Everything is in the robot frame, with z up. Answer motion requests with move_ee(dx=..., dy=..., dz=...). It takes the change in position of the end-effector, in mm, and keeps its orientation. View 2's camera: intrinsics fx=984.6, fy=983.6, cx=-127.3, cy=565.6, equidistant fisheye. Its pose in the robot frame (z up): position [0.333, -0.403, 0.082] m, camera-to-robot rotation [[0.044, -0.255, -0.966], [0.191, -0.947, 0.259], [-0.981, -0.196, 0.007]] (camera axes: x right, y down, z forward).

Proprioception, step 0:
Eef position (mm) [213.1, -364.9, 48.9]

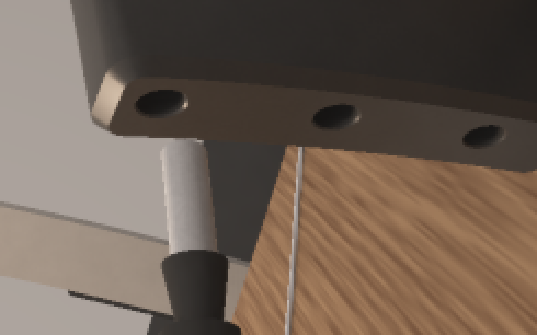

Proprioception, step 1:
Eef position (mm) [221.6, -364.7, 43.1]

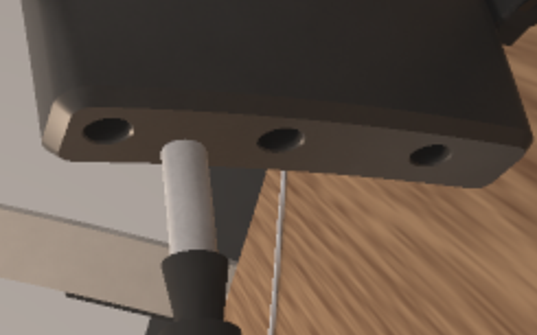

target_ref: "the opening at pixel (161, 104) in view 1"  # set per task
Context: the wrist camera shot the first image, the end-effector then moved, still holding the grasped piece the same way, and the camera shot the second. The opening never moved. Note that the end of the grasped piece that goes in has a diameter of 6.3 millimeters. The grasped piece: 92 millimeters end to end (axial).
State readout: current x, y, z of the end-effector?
[221.6, -364.7, 43.1]
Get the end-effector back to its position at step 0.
move_ee(dx=-8.5, dy=-0.2, dz=5.8)
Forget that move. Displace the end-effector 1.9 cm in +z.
move_ee(dx=0.0, dy=0.0, dz=19.0)
